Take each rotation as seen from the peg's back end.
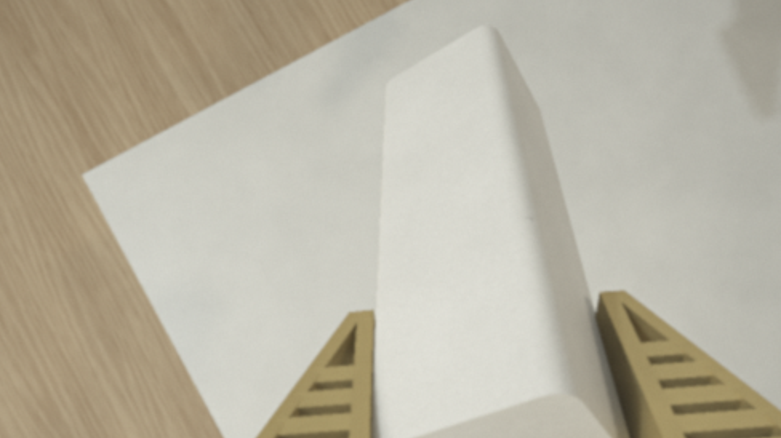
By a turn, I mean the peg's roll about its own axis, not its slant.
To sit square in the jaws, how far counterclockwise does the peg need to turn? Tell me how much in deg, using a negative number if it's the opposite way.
-28
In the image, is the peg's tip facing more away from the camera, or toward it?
Away
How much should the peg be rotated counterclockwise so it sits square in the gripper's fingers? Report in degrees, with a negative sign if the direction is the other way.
-28
